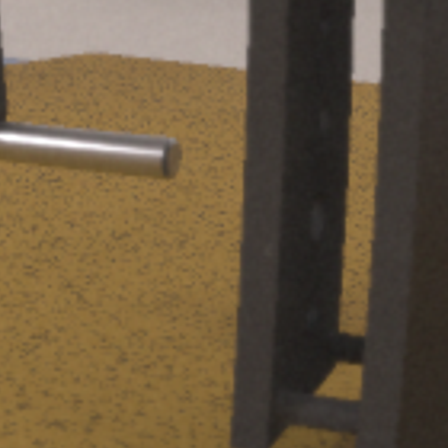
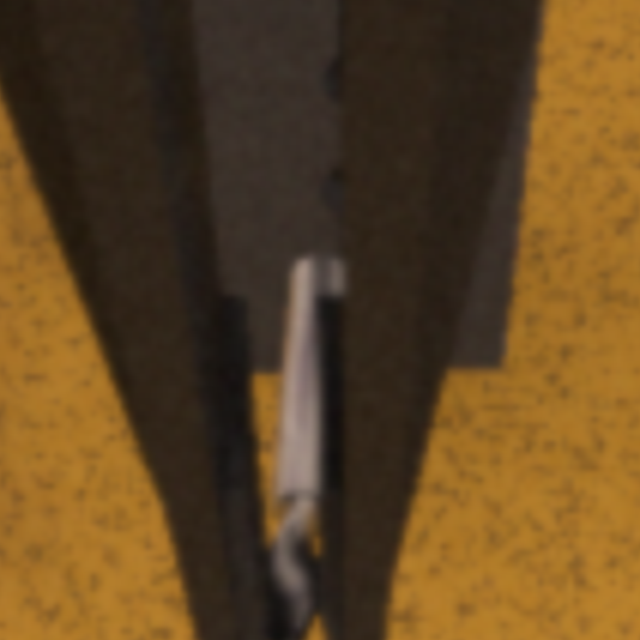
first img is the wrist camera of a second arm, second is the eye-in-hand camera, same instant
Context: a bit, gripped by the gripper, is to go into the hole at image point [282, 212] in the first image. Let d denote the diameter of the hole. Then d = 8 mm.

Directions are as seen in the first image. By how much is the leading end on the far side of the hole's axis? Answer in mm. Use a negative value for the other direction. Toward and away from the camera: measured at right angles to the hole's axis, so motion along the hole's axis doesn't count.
2.2
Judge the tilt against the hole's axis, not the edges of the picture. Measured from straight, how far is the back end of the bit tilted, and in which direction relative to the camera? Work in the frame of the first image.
4°, away from the camera
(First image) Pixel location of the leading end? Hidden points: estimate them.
(174, 159)
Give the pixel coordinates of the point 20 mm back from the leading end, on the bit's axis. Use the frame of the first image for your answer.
(65, 148)
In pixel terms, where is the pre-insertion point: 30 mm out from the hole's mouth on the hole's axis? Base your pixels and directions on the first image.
(103, 193)
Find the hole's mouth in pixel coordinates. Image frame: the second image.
(353, 191)
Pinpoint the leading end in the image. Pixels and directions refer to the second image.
(321, 274)
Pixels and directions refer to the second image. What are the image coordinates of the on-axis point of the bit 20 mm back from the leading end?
(309, 415)
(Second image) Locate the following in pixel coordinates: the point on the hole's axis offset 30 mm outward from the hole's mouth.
(354, 385)
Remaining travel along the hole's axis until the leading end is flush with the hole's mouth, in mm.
19.4 mm
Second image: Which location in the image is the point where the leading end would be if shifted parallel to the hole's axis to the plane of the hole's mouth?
(322, 150)
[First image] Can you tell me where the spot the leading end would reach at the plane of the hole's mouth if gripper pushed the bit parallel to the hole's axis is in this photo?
(291, 170)
